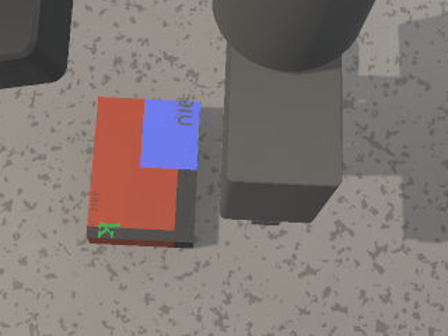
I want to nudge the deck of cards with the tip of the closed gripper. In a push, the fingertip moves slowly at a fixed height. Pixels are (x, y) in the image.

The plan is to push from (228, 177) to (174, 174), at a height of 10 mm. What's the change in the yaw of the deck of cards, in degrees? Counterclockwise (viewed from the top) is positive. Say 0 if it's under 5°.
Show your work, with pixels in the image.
In the image, it goes mostly left.
The center of mass is at (145, 172).
The push's line passes through the center of mass.
Pushing left, through the center of mass, slides it with almost no turn.
Answer: 0
